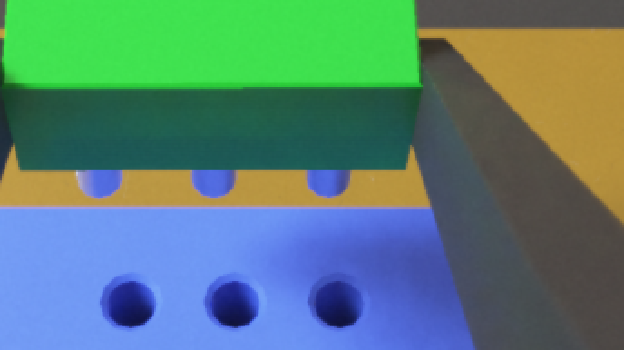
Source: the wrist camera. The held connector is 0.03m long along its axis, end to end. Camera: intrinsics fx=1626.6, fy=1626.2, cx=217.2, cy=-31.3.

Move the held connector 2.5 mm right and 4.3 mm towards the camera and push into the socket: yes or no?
Yes. It's already straight, so go ahead.
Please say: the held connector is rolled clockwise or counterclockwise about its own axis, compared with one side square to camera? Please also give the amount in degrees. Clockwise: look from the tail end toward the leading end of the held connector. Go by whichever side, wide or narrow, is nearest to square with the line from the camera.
1° clockwise
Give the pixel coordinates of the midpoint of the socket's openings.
(235, 301)
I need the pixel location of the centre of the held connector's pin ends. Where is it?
(213, 177)
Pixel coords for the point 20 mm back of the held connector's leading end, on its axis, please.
(212, 81)
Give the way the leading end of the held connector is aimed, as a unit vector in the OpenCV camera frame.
[0.01, 0.56, 0.83]
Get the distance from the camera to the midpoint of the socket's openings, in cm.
19.2 cm
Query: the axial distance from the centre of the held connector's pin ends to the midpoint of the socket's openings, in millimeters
22.9
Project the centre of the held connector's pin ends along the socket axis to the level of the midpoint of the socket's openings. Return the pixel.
(214, 266)
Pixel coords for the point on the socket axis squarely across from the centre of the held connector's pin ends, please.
(237, 215)
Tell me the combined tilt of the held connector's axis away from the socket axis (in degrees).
0
